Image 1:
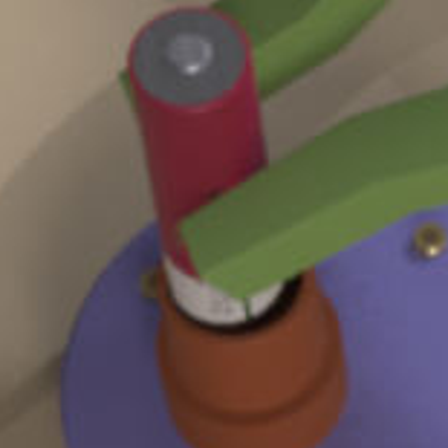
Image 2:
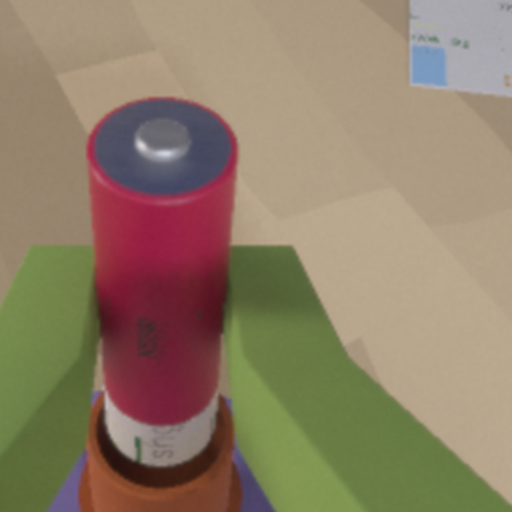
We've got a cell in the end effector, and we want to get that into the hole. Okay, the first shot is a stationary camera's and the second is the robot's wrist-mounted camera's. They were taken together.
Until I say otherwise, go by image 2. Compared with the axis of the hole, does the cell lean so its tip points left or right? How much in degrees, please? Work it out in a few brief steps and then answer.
Tip at (160, 416)
50 mm back along its center line: (162, 144)
If it were straight, that would be at (161, 140)
The difference has a component of 1.0 px right
At about 10.68 px/mm, that's 1.0 / 10.68 = 0.1 mm
Its tail end leans asin(0.1 / 50) = 0° that way
=> 0 deg
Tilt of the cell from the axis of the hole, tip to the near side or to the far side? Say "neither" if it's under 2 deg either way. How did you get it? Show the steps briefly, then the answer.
If it were straight, the cell would be seen about 30° from end-on
It's seen about 30° from end-on
Its tail end leans 30 - 30 = 0°
=> neither
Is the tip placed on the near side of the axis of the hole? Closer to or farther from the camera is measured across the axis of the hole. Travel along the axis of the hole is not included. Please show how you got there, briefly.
Image 2: tip at (160, 416), hole at (160, 428)
Image 1: tip at (226, 273), hole at (235, 275)
Let g be the gap along the axis, d the offset away from image 2's camera, and s the offset to the right in image 2
s ≈ 0.1 mm
In image 2 it looks 1.4 mm out along the axis: 0.5 g + 0.87 d = 1.4
In image 1 it looks 0.5 mm out along the axis: 0.5 g - 0.14 d + 0.86 s = 0.5
Solving: g = 1.1 mm, d = 1.0 mm
=> no
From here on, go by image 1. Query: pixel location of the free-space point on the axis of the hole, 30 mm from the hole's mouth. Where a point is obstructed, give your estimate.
(211, 151)
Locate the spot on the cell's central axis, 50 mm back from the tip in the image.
(189, 57)
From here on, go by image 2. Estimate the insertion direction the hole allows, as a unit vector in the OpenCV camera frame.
[0.00, 0.69, 0.72]
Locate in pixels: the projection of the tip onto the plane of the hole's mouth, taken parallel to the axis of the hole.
(160, 421)
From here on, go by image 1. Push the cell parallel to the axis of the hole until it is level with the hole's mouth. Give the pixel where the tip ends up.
(227, 277)
